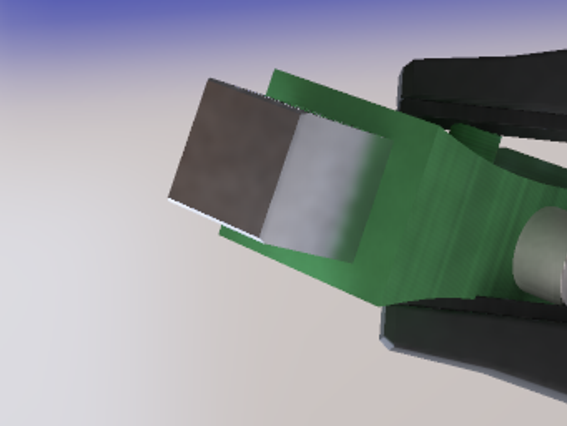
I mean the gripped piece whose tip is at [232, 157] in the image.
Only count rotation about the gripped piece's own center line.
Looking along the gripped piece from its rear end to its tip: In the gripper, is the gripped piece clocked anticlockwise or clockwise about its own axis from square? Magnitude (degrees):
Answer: 18° anticlockwise
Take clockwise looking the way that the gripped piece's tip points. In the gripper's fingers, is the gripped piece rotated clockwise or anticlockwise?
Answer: anticlockwise
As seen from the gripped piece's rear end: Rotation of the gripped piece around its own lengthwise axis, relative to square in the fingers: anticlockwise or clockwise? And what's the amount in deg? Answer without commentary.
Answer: 18° anticlockwise
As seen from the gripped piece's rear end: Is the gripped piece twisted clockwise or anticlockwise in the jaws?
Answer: anticlockwise
